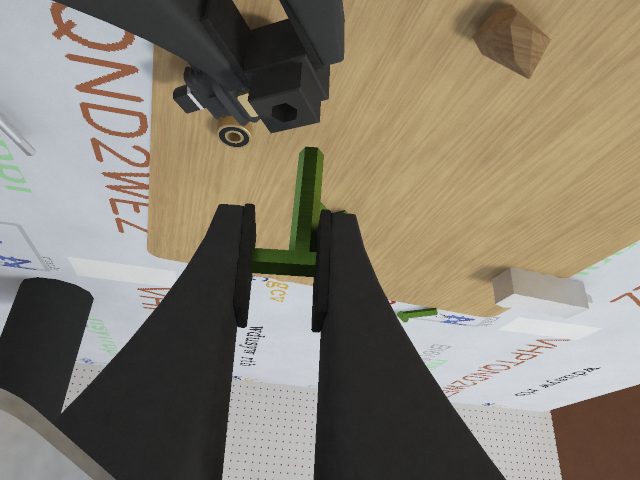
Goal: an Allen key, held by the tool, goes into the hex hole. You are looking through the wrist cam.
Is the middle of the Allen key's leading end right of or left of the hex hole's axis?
Right
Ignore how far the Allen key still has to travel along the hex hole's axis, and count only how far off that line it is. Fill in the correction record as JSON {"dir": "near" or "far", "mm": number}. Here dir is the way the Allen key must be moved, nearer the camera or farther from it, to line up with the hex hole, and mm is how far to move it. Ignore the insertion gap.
{"dir": "near", "mm": 5.1}
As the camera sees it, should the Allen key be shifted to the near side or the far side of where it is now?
the near side
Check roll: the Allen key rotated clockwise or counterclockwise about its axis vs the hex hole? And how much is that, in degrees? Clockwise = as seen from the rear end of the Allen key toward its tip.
Clockwise, 22°
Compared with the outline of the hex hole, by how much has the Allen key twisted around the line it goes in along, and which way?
Clockwise, 22°.
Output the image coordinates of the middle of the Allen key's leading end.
(311, 153)
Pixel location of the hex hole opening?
(284, 112)
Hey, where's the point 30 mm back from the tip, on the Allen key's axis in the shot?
(301, 261)
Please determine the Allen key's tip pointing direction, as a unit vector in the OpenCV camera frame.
[0.07, -0.87, 0.50]
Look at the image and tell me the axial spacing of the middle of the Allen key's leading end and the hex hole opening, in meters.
0.0075 m
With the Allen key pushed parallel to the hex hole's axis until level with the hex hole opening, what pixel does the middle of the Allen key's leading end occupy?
(313, 129)
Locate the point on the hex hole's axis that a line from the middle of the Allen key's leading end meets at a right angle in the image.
(282, 137)
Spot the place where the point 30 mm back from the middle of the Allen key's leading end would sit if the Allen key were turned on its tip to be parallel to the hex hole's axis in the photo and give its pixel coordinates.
(304, 263)
